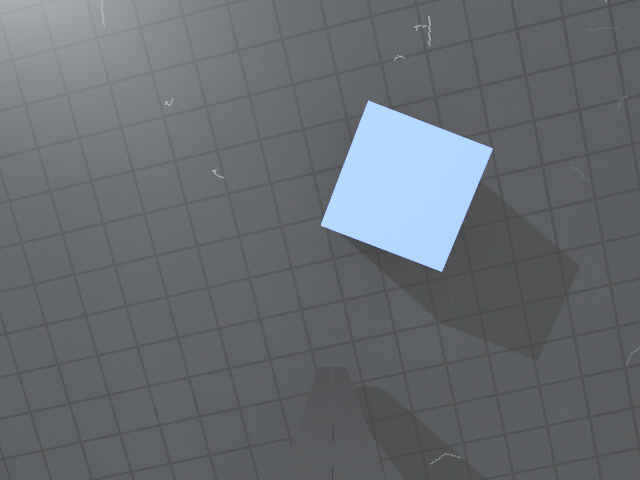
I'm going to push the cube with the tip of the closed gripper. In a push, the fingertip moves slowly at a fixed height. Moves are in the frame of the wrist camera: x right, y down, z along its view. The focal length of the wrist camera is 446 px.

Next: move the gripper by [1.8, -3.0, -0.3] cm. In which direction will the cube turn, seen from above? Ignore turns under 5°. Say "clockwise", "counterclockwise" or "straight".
counterclockwise
